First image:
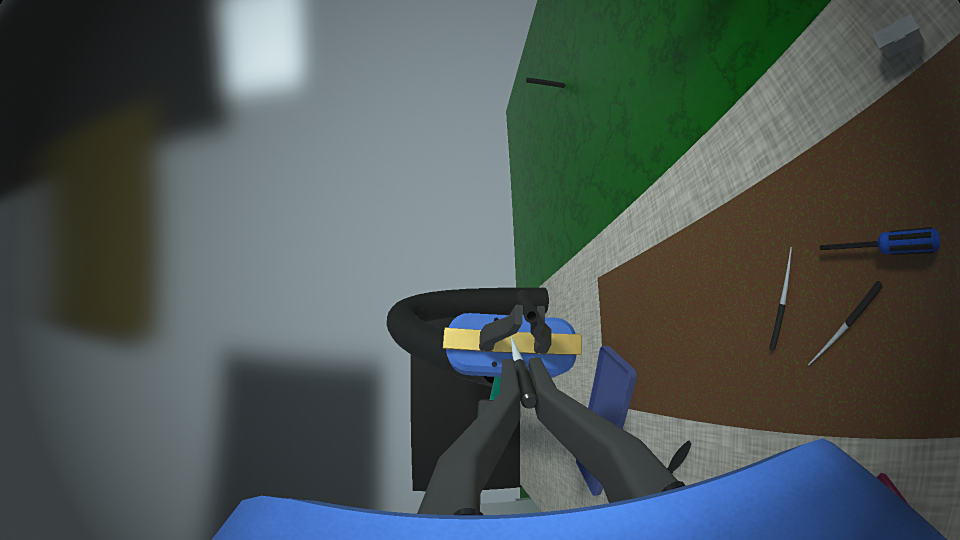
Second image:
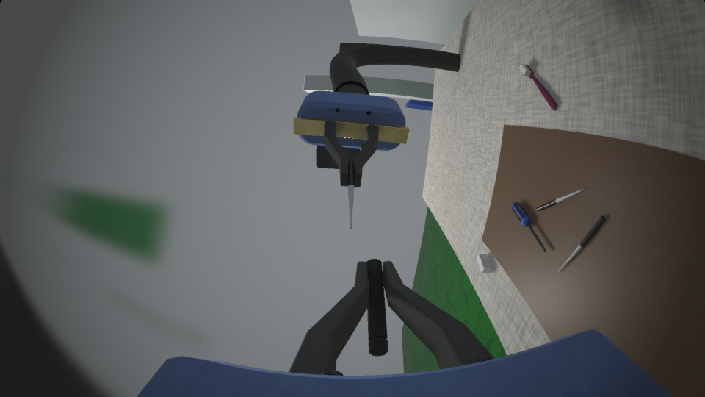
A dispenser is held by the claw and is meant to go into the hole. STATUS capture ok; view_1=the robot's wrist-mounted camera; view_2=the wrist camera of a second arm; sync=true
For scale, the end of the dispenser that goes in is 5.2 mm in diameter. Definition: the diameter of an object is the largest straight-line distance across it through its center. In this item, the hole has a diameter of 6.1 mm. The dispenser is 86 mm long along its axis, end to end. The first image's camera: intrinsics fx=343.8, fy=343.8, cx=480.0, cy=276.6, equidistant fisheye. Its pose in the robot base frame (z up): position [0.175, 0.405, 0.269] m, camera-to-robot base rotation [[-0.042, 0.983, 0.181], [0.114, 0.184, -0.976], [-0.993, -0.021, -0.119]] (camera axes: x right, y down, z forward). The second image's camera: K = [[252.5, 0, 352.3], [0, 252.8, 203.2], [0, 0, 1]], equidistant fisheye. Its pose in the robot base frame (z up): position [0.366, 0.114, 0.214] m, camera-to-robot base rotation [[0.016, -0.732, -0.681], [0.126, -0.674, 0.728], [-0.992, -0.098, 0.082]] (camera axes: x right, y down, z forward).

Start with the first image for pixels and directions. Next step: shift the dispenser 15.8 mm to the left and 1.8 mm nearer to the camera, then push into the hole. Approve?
Not yet. That move goes the wrong way. Swing the dispenser's rear end 5 degrees further from the camera, pivoting on its leading end. Move the dispenser 15.8 mm to the right and 1.8 mm nearer to the camera. Then push it straight in.
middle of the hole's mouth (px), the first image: [531, 315]
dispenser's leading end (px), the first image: [511, 337]
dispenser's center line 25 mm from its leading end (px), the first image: [515, 350]
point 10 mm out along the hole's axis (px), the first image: [533, 320]
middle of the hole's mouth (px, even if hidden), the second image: [373, 263]
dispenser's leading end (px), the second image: [350, 228]
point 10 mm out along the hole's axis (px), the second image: [372, 250]
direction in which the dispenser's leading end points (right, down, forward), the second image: [0.00, 0.61, -0.79]
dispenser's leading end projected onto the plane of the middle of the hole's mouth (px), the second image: [350, 256]
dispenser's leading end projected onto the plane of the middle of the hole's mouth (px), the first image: [509, 326]
